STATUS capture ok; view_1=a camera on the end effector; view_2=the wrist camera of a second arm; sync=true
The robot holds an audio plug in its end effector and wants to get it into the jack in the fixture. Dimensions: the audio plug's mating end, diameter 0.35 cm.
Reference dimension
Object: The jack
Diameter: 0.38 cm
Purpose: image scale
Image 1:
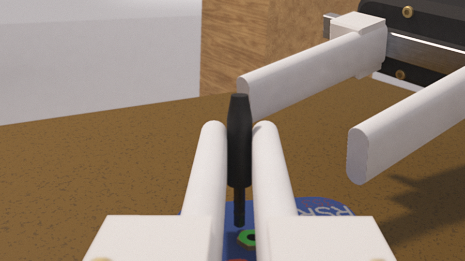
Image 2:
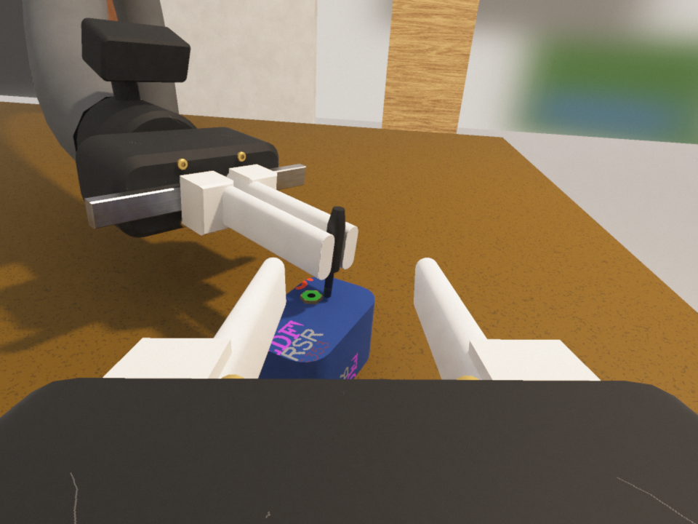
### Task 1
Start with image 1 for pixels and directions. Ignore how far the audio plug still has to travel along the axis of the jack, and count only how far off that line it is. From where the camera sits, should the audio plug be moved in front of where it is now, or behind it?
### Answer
in front

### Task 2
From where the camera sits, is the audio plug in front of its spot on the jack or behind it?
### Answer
behind

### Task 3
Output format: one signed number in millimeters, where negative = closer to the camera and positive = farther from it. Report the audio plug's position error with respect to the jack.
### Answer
5

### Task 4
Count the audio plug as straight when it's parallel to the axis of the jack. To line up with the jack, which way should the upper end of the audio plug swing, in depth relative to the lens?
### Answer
Toward the lens

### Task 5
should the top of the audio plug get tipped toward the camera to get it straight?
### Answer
yes

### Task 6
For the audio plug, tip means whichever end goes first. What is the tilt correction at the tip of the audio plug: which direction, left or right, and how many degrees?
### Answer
Left, 3°

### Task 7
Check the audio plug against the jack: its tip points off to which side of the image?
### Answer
Right

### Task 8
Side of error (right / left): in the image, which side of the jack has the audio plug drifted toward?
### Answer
Left

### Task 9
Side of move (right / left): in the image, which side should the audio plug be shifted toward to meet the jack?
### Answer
Right
